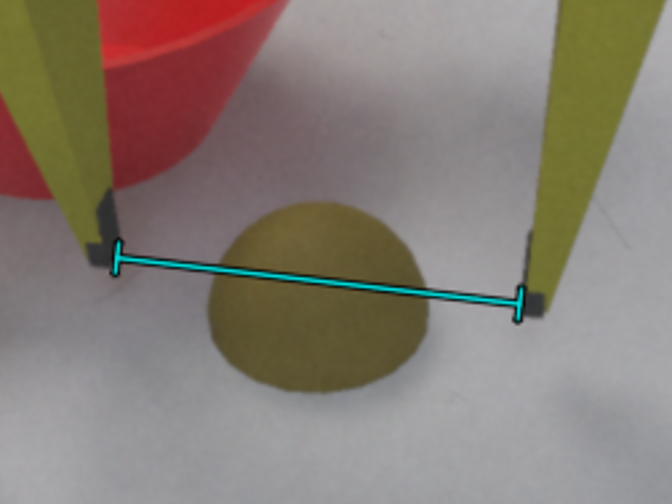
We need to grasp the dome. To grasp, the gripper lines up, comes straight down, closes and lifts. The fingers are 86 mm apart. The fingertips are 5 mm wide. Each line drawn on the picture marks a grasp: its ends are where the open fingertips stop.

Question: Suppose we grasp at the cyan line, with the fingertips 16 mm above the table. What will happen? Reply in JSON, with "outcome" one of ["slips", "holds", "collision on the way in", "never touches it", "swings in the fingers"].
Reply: {"outcome": "slips"}
